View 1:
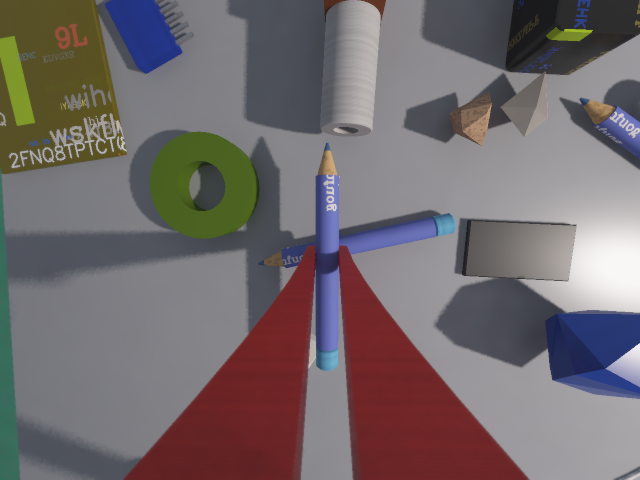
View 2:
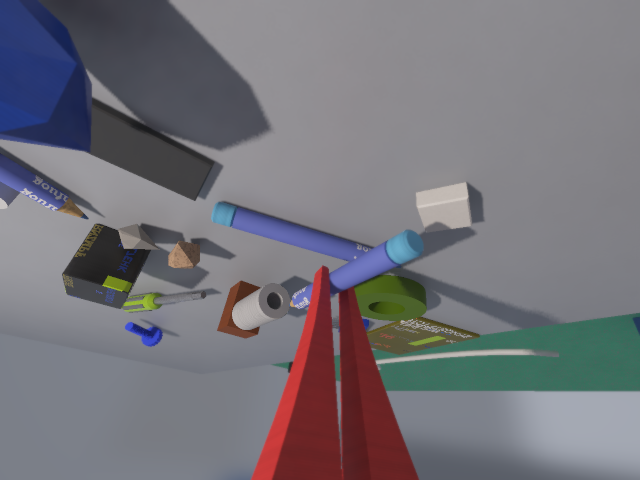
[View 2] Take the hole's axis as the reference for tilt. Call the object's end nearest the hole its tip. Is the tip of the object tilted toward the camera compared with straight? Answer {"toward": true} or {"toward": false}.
{"toward": false}

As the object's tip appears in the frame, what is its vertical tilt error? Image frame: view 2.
Tip tilted down

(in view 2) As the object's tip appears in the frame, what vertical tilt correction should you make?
Tip tilted up

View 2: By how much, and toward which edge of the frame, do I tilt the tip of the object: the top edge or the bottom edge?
2° toward the top edge

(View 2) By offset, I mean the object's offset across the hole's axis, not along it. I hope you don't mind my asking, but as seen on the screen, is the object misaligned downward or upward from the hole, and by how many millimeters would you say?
Downward, 6.3 mm

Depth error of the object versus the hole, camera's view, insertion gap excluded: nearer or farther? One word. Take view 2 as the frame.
farther

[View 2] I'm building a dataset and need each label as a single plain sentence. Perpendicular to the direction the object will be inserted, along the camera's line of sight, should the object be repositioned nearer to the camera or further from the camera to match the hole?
It should be repositioned nearer to the camera.
